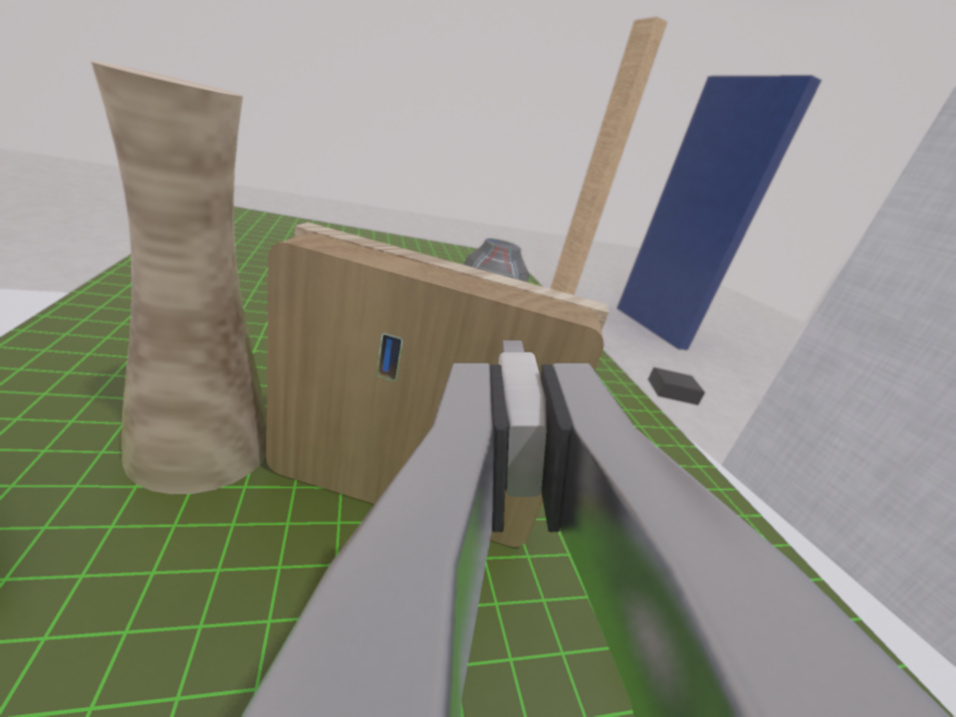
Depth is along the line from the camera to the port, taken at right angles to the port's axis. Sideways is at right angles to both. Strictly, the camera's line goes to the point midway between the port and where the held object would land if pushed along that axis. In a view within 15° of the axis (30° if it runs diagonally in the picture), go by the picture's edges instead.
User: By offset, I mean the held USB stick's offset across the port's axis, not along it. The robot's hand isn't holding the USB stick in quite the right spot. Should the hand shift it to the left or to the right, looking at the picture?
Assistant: It should shift it to the left.

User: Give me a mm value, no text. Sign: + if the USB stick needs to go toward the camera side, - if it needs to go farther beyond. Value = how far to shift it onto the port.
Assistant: -20.0

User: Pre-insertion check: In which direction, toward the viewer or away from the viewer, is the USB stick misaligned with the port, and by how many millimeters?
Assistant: Toward the viewer, 20.0 mm

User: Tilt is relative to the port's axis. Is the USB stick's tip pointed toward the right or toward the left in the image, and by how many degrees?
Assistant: Toward the left, 9.7°

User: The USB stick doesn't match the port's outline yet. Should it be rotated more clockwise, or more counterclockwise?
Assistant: It should be rotated more clockwise.
